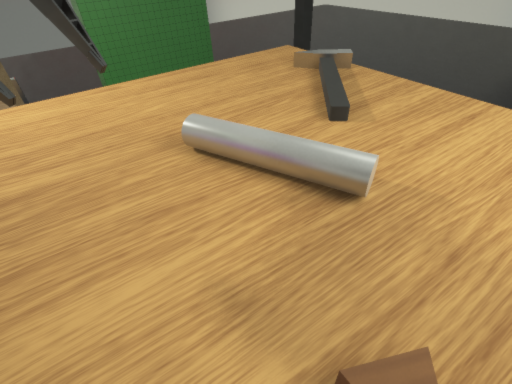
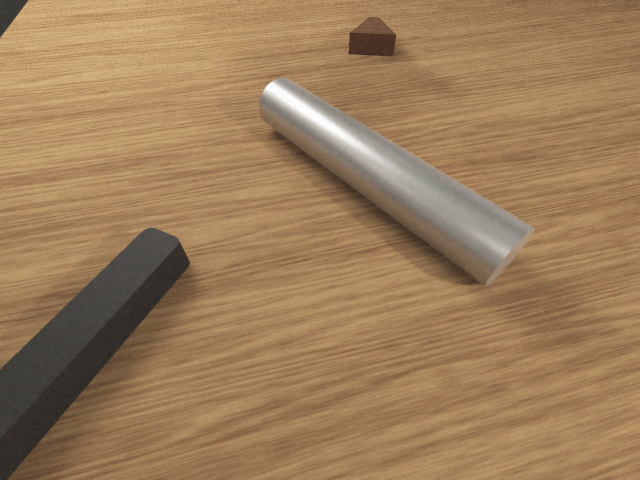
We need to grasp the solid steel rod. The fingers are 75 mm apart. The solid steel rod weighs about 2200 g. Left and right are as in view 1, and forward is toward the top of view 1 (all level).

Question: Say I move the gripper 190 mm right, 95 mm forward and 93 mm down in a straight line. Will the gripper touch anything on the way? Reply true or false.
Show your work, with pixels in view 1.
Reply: Path of the gripper's tip: (63, 83) to (284, 124)
Height above the table: 110 mm to 18 mm
After 180 mm, a finger hits the solid steel rod at (228, 134).
Answer: true
